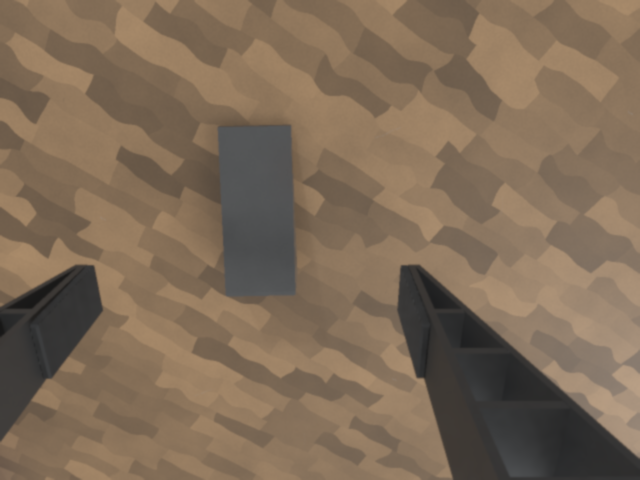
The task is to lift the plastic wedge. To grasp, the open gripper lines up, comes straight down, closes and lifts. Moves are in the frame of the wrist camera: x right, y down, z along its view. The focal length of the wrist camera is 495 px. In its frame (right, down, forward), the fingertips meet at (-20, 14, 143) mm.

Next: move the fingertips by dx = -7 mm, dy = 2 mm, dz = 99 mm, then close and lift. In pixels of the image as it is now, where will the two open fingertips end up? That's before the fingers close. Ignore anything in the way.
(175, 272) and (351, 272)

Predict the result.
It's held firmly, and lifts cleanly.

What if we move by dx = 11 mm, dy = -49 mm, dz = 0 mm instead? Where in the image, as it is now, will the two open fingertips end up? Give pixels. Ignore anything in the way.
(136, 116) and (435, 117)

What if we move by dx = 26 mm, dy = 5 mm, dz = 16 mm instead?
(204, 298) and (472, 298)

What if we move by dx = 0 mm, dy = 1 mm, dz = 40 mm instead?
(147, 279) and (381, 279)

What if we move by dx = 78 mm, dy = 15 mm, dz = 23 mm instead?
(362, 326) and (619, 326)

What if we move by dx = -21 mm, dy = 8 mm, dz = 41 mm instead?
(92, 299) and (324, 299)

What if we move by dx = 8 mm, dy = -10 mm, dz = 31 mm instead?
(162, 251) and (408, 251)

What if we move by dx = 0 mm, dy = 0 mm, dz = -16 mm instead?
(70, 294) and (408, 293)
